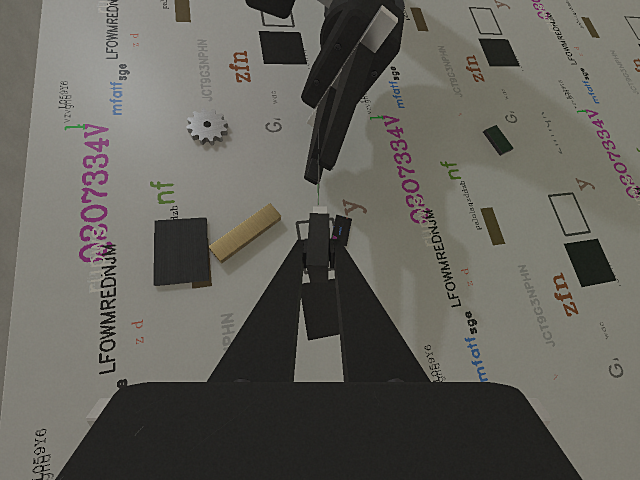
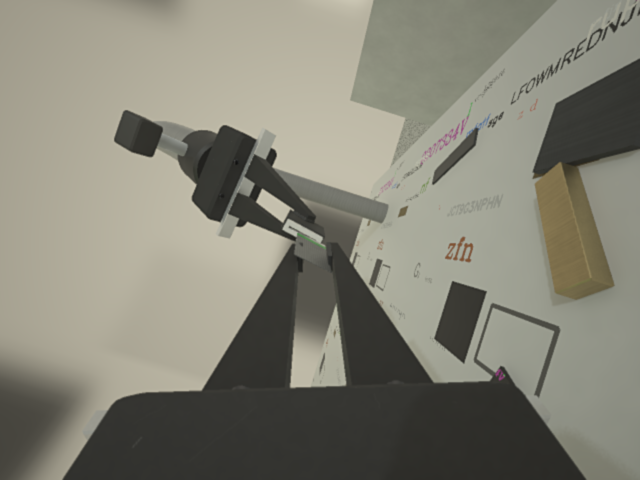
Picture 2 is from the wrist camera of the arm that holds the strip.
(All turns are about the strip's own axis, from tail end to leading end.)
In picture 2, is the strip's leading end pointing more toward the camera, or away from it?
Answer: away
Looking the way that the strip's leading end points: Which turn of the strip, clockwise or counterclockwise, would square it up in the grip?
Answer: counterclockwise
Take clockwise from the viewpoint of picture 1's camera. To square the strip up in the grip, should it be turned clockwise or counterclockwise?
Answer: clockwise
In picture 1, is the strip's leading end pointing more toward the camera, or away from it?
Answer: toward
